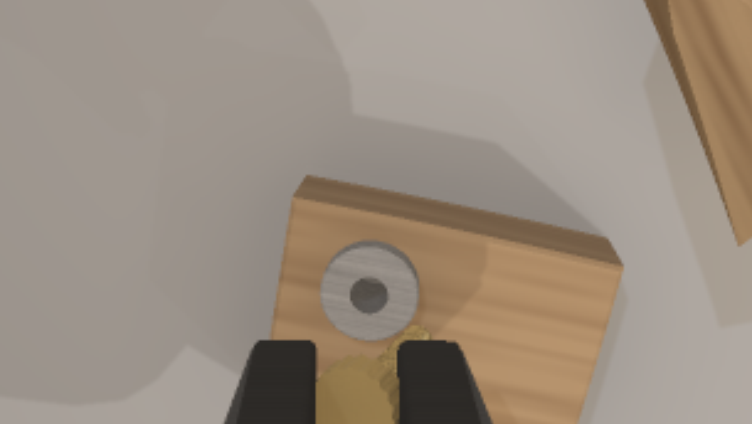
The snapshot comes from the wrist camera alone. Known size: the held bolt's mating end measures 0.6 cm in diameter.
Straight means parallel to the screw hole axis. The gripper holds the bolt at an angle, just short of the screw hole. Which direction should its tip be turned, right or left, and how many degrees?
Left, 17 degrees

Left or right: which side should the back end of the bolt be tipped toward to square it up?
Right

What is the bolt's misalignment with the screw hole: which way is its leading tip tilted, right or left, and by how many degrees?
Right, 17 degrees

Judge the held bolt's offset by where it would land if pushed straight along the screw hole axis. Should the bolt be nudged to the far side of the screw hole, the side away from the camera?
No

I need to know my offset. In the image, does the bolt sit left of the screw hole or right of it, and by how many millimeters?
Right of it, 10.3 mm

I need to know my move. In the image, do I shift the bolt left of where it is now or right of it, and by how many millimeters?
Left of it, 10.3 mm

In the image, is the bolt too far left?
No

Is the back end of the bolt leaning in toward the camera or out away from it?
away

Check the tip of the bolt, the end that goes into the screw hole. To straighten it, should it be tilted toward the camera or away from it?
Away from it
